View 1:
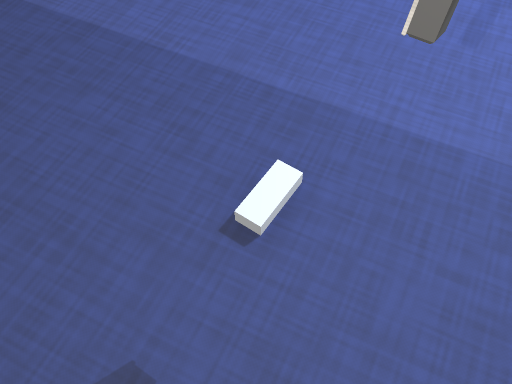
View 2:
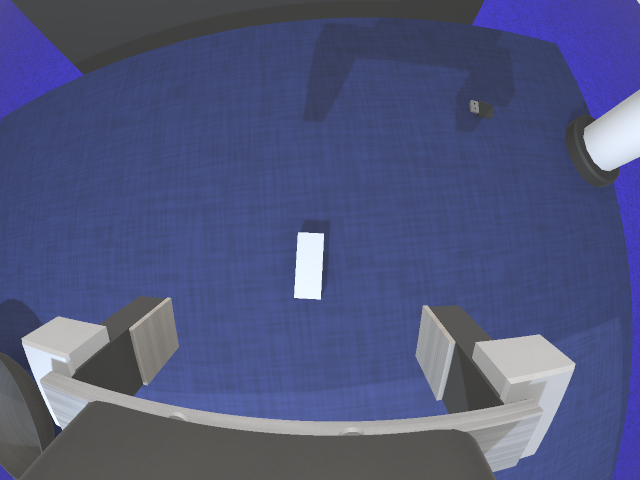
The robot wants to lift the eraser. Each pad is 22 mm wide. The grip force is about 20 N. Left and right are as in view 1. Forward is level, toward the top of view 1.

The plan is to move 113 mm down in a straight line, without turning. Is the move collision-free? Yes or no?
Yes
